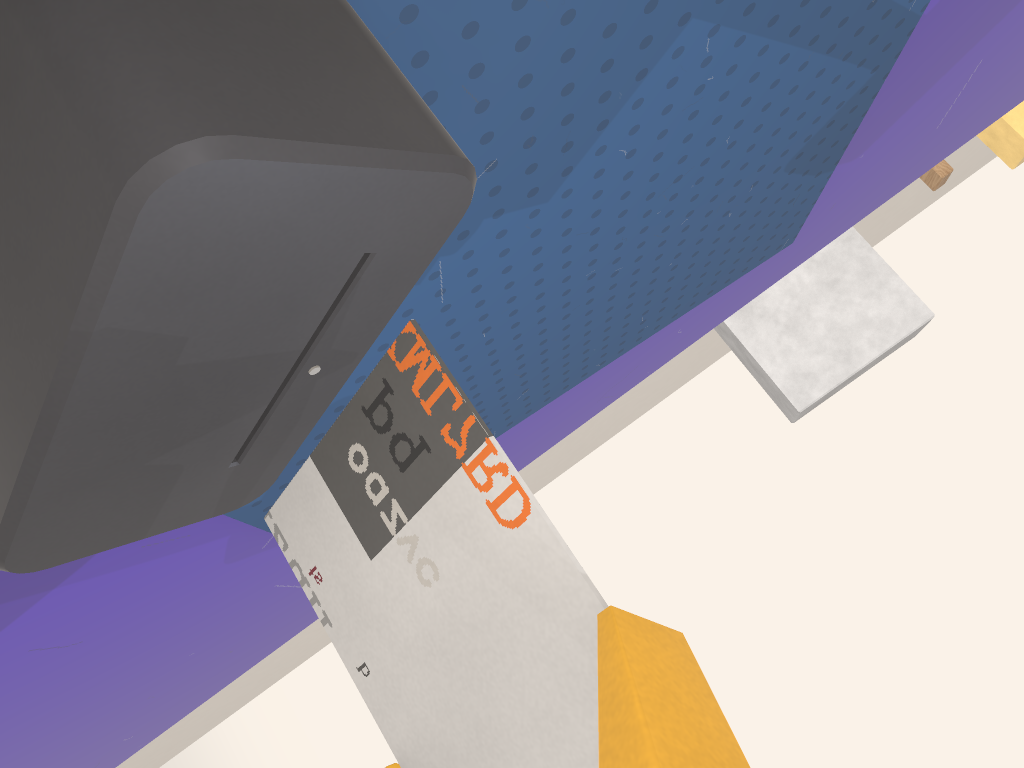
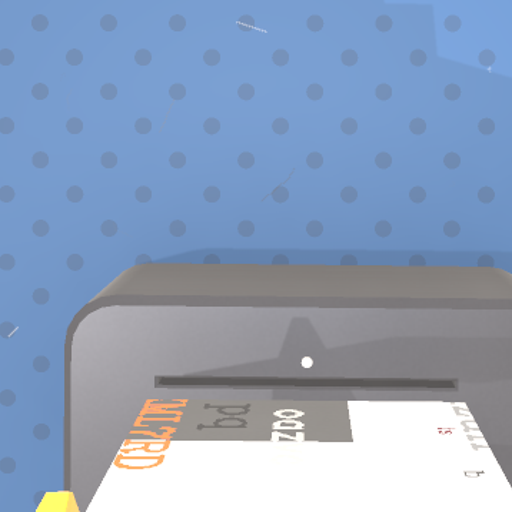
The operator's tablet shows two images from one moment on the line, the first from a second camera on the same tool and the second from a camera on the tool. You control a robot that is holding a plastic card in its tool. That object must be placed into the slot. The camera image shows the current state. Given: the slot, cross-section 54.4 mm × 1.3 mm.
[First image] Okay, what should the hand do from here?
It's lined up and straight, so guide it straight in.
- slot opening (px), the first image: (293, 372)
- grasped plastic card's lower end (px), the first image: (329, 430)
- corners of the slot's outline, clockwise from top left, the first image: (362, 260), (369, 260), (240, 460), (233, 462)
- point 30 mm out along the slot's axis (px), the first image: (387, 527)
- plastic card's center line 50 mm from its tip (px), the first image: (502, 717)
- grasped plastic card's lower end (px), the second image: (305, 402)
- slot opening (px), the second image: (306, 383)
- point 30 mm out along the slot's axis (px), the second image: (306, 440)
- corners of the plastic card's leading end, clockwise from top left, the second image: (155, 398), (456, 401), (456, 406), (155, 403)
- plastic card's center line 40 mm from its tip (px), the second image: (306, 499)
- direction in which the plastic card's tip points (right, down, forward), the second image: [0.00, -0.02, 1.00]
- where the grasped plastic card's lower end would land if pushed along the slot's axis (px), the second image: (306, 383)
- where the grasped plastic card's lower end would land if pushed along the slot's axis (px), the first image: (294, 372)
